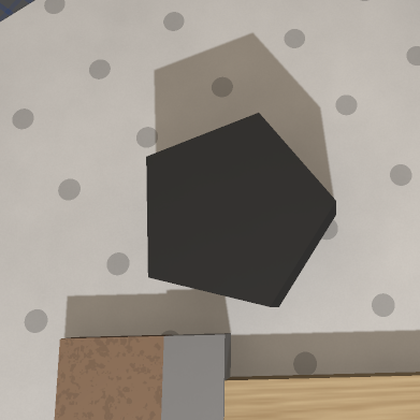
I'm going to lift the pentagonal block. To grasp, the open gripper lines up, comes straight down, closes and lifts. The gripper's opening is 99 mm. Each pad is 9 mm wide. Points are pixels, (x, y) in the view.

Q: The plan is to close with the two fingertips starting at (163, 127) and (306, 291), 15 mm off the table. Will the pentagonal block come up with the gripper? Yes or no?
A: Yes
